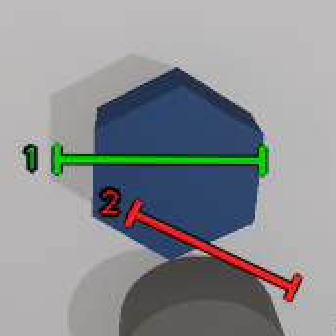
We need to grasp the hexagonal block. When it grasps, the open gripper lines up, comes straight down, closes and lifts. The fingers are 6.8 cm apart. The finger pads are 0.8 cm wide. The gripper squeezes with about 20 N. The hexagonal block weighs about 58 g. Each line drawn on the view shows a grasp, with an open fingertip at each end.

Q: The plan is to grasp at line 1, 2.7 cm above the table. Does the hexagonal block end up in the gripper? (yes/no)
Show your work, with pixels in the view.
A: Open fingertips: (57, 159) and (262, 160)
Way in: clear.
Between the pads: nothing. They close 0.4 cm short of it.
Answer: no
